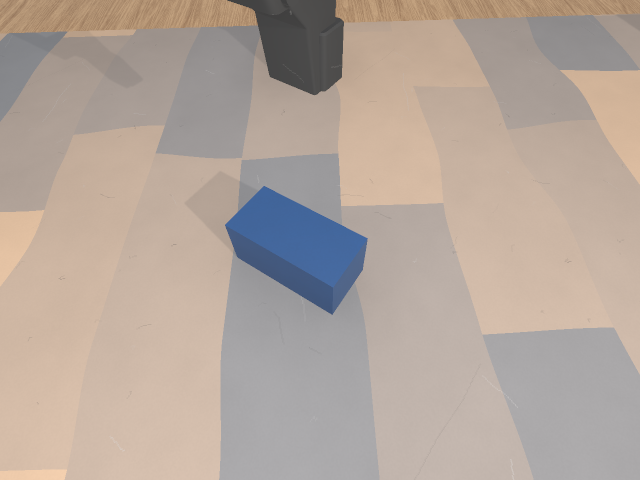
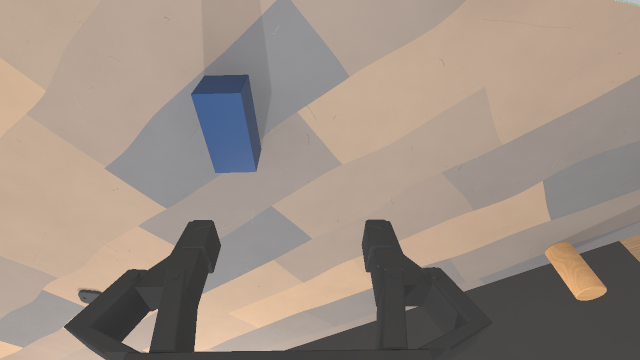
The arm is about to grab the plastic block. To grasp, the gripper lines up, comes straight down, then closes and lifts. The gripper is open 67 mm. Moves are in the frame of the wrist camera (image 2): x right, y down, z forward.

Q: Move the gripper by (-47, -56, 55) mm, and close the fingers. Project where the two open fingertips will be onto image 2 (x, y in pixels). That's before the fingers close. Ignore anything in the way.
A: (173, 131) and (278, 131)

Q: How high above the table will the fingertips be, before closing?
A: 22 mm

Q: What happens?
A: It's held firmly, and lifts cleanly.

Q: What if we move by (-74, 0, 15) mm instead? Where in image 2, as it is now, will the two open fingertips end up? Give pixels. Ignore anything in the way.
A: (83, 228) and (215, 227)

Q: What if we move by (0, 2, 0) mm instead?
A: (217, 237) and (363, 236)
